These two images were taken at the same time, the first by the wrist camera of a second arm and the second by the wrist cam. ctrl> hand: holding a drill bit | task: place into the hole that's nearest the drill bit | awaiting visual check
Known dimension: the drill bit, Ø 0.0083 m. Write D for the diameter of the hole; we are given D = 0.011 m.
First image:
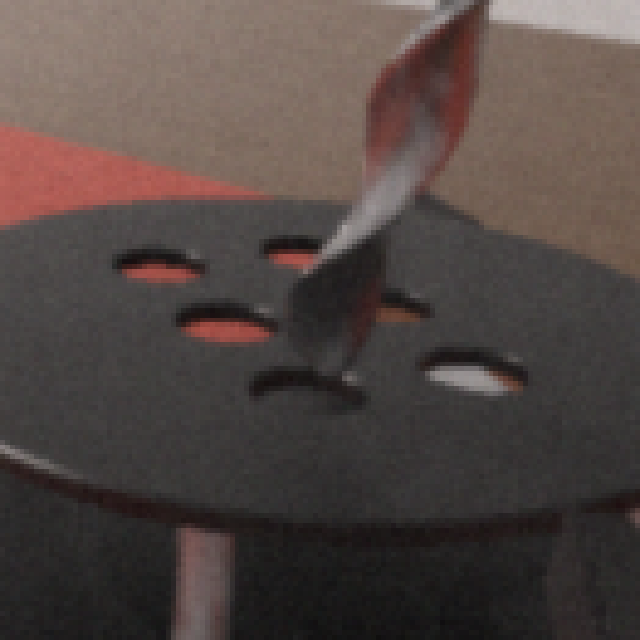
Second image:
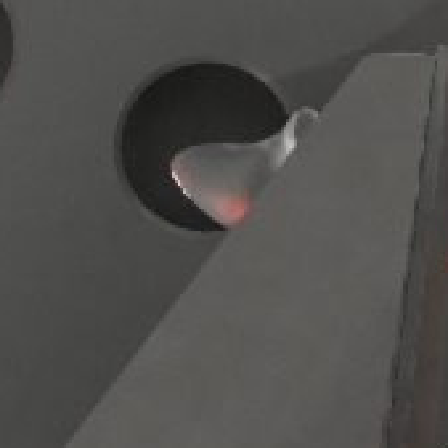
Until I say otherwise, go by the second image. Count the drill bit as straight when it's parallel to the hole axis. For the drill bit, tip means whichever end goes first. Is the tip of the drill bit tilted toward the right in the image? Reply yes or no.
no
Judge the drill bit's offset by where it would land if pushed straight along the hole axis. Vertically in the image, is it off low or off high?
Low
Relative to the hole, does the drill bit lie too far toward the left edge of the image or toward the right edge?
It lies too far toward the right edge.
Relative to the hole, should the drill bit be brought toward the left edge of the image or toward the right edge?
It should be brought toward the left edge.
